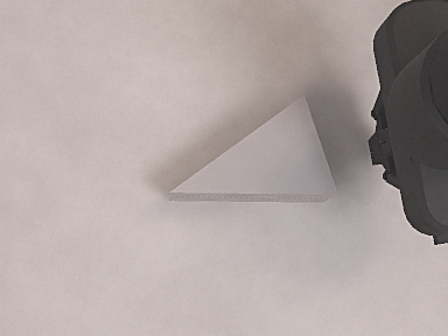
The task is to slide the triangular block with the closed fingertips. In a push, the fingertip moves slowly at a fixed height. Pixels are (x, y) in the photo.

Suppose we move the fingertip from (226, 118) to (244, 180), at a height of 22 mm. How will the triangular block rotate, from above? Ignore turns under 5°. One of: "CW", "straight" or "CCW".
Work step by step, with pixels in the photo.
In the photo, it goes mostly down.
The center of mass is at (265, 166).
The push's line passes left of the center of mass.
Pushing down, left of the center of mass, turns it counterclockwise.
Answer: CCW
